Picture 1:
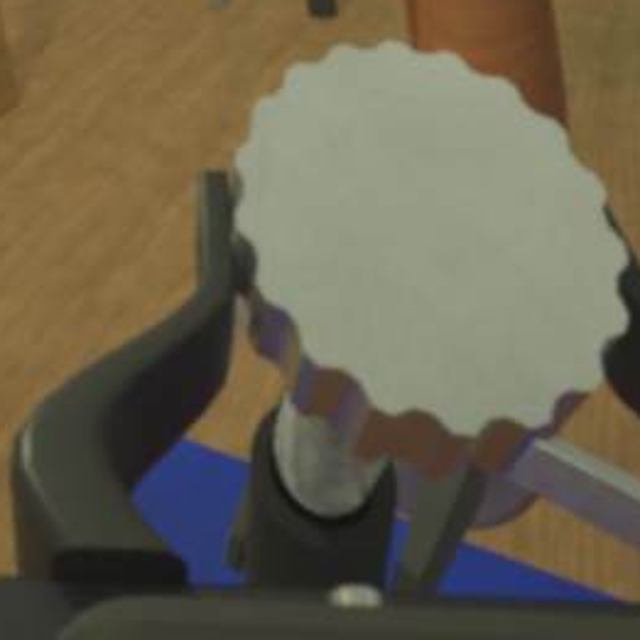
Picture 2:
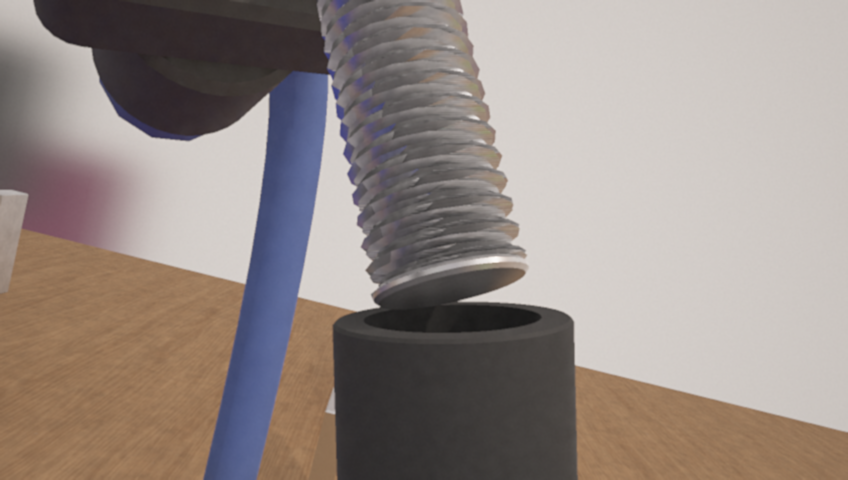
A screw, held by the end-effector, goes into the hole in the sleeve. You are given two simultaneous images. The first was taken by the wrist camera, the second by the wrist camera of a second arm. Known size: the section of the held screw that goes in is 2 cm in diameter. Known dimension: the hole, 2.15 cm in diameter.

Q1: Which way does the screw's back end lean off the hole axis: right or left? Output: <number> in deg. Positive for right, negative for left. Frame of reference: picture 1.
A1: 5
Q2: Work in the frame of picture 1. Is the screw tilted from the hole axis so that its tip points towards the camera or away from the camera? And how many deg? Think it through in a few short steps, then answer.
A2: If it were straight, the screw would be seen about 36° from end-on
It's seen about 17° from end-on
Its back end leans 36 - 17 = 19° towards the camera, so its tip points away from the camera
=> Away, 19 degrees
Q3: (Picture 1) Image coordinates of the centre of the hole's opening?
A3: x=322, y=466
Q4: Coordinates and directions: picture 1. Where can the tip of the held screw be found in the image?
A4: x=323, y=453
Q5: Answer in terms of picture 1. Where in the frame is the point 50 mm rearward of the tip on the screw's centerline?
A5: x=362, y=354
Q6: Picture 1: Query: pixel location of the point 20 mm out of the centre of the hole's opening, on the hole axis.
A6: x=330, y=391
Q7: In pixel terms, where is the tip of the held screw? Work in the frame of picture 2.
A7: x=452, y=290
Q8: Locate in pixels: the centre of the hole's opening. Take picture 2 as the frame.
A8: x=451, y=316
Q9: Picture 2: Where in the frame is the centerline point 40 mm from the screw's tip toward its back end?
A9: x=389, y=13
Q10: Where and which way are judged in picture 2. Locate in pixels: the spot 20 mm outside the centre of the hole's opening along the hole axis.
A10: x=447, y=151
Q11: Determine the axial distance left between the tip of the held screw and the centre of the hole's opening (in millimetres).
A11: 3.3 mm
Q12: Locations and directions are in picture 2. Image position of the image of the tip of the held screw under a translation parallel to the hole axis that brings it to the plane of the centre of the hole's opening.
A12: x=453, y=317
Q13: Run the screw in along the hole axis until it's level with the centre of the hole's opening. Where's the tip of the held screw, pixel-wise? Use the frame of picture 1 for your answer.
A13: x=322, y=465
